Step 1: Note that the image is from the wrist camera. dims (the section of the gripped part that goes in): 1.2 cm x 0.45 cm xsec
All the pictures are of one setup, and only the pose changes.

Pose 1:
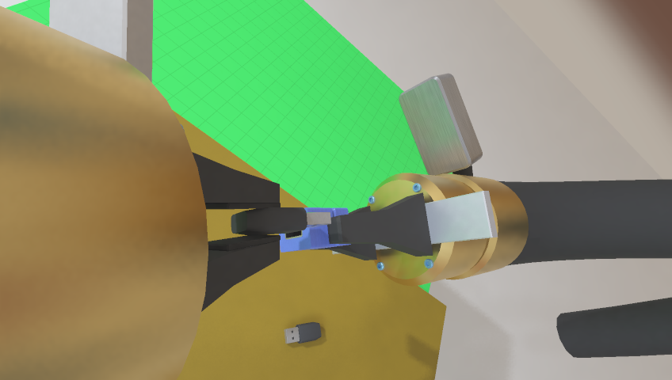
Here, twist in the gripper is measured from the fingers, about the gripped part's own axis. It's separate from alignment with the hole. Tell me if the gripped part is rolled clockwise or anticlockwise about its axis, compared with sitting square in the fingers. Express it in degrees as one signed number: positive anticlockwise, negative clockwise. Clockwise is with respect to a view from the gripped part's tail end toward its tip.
10
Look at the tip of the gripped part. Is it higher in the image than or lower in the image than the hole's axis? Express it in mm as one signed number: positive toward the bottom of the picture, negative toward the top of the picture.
-4.0
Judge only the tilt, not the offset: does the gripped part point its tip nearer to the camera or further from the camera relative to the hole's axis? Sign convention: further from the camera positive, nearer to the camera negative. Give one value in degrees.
0
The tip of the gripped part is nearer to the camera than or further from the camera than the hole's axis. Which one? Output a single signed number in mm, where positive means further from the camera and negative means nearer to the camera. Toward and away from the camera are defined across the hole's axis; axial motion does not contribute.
-20.6
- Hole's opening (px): (293, 231)
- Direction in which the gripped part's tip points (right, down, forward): [0.77, 0.03, 0.64]

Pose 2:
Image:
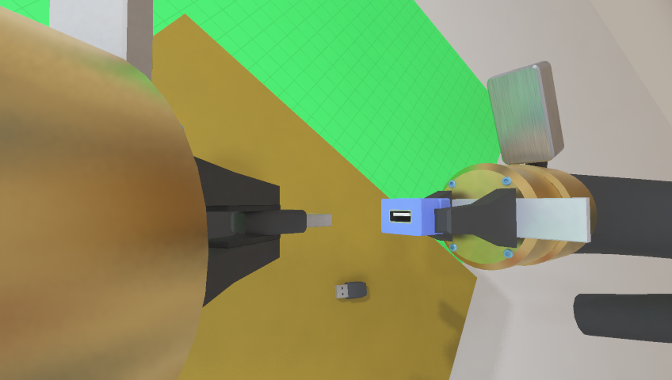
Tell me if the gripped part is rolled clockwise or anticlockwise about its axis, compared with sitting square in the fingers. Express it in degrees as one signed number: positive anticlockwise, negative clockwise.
0
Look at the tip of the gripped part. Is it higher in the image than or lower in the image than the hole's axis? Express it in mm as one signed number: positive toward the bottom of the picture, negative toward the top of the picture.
0.0
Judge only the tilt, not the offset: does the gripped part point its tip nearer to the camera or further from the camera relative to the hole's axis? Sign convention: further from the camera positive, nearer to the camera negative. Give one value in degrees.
0
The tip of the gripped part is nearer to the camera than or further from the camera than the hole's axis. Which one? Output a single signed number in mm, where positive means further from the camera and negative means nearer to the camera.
0.0
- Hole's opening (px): (400, 216)
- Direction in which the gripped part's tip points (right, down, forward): [0.79, 0.02, 0.61]

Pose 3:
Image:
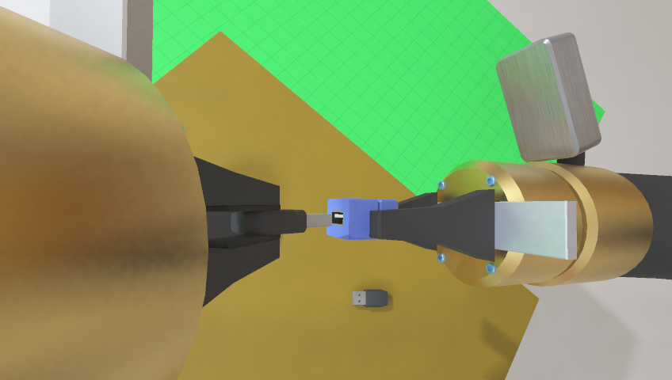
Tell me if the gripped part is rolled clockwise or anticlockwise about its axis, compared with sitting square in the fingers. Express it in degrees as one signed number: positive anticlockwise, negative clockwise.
0
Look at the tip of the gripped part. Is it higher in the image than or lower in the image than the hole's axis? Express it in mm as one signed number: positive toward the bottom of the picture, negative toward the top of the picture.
0.6
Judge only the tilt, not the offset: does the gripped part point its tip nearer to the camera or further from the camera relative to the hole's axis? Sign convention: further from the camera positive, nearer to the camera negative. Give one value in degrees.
16
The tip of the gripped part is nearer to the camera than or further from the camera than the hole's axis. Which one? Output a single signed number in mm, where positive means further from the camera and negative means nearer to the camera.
-12.2
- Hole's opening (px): (337, 218)
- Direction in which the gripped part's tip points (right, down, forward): [0.79, 0.02, 0.61]

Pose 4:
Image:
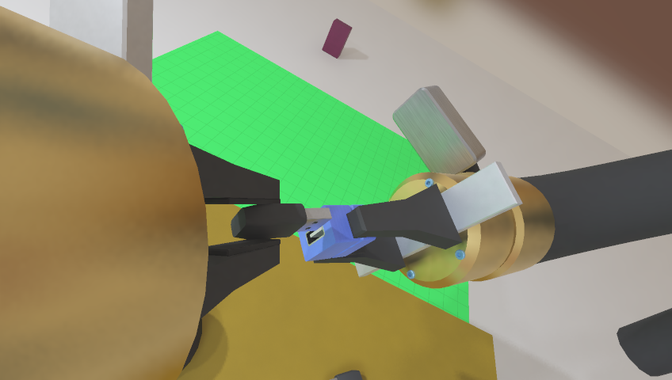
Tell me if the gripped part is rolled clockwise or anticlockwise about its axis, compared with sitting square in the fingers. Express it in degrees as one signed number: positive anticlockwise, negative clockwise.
26
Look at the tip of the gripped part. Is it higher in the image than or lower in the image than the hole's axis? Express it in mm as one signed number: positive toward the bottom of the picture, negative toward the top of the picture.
-5.7
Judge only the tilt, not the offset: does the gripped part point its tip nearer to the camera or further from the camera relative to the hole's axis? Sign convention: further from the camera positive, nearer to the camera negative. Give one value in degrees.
0
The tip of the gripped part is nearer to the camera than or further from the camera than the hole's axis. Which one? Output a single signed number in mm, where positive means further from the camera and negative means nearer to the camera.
-13.4
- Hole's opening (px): (314, 234)
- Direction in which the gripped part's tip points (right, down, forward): [0.79, 0.02, 0.62]

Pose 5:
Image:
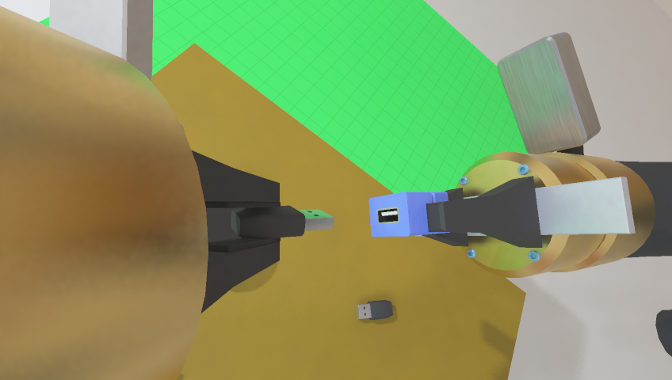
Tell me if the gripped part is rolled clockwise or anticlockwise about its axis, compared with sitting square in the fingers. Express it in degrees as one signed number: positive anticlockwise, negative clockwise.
-14
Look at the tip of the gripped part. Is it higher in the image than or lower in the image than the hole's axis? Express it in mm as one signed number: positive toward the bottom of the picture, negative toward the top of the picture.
0.2
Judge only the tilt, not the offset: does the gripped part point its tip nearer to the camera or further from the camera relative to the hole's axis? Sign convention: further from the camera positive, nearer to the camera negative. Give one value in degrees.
0
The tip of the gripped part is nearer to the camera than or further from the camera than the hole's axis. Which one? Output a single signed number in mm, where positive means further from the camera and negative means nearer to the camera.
4.1
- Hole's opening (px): (387, 215)
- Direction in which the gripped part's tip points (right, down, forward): [0.87, 0.00, 0.50]

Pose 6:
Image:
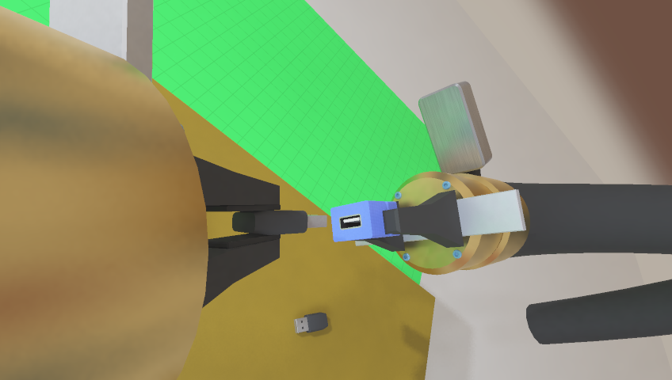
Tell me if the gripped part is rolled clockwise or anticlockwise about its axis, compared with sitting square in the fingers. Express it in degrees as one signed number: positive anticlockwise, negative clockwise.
0
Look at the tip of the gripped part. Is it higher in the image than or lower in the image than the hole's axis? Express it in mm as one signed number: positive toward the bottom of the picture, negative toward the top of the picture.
-1.0
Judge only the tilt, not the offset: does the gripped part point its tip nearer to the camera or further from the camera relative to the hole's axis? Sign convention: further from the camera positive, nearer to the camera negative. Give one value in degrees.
4
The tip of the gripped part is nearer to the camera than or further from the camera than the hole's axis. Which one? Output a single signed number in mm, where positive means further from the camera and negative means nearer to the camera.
-6.3
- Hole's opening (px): (350, 222)
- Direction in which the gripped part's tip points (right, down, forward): [0.65, 0.05, 0.76]

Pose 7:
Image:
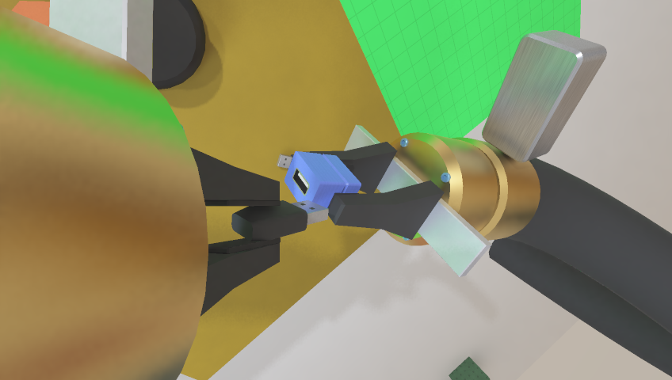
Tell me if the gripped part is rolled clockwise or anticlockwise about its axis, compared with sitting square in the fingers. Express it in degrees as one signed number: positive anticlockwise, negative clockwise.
-17
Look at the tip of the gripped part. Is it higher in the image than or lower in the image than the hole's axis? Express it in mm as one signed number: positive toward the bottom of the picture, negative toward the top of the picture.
11.4
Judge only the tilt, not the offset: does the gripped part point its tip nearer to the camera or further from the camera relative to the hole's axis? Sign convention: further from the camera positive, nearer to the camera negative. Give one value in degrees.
8
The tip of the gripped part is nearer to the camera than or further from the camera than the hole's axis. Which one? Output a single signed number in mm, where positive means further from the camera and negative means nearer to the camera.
-14.9
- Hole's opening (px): (300, 181)
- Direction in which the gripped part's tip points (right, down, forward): [0.69, -0.13, 0.71]

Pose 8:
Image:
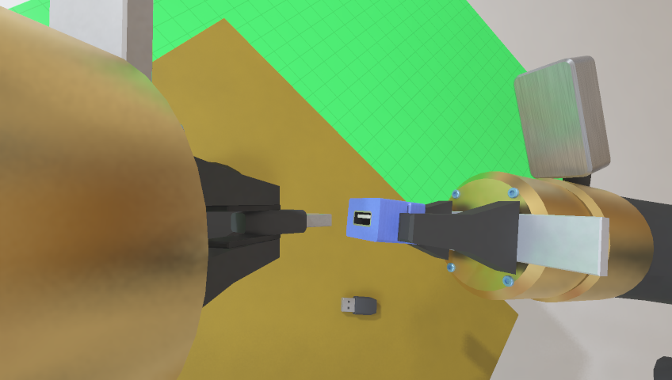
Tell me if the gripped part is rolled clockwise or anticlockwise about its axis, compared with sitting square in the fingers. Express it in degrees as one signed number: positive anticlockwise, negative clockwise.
0
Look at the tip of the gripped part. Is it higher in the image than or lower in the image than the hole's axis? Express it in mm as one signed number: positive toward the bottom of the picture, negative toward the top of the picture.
1.8
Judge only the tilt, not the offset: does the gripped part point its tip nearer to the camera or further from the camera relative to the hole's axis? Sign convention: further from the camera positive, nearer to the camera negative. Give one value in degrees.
11
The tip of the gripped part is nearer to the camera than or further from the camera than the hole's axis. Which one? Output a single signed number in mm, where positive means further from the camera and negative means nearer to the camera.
-0.5
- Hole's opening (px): (362, 218)
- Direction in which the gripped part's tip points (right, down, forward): [0.79, 0.02, 0.61]
